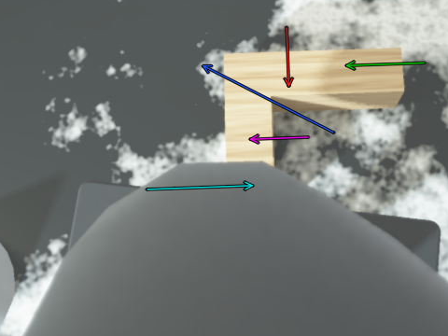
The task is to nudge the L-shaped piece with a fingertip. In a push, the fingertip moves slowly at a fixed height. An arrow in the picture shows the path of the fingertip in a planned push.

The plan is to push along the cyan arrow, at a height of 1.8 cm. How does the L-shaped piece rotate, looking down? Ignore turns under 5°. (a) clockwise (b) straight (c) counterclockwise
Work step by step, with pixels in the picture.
The push goes from (146, 189) to (252, 185).
In the picture, it goes mostly right.
The center of mass is at (289, 110).
The push's line passes below the center of mass.
Pushing right, below the center of mass, turns it counterclockwise.
Answer: c
